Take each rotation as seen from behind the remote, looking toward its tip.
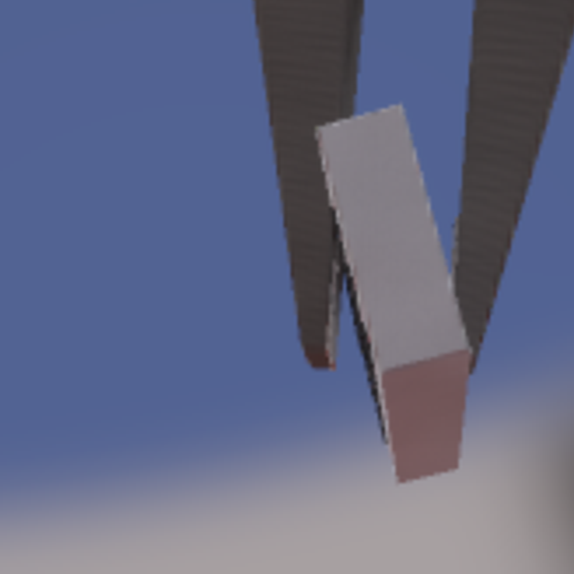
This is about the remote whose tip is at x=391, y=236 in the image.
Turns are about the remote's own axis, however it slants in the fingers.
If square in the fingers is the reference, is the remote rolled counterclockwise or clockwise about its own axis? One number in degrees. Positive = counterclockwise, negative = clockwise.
-18

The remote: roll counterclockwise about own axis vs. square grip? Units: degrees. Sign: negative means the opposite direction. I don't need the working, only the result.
-18
